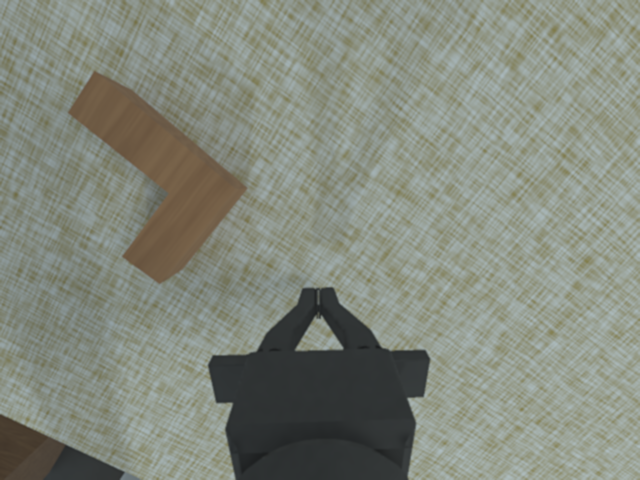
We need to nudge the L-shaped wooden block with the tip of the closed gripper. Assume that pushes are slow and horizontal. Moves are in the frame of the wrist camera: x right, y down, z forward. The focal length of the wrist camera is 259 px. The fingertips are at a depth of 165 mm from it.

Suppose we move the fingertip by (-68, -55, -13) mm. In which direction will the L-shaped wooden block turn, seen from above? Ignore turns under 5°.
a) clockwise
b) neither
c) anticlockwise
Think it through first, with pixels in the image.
The push goes from (318, 294) to (201, 206).
In the image, it goes mostly left.
The center of mass is at (171, 184). Projected to the push's height, it's at (166, 184).
The push's line passes through the center of mass.
Pushing left, through the center of mass, slides it with almost no turn.
Answer: b
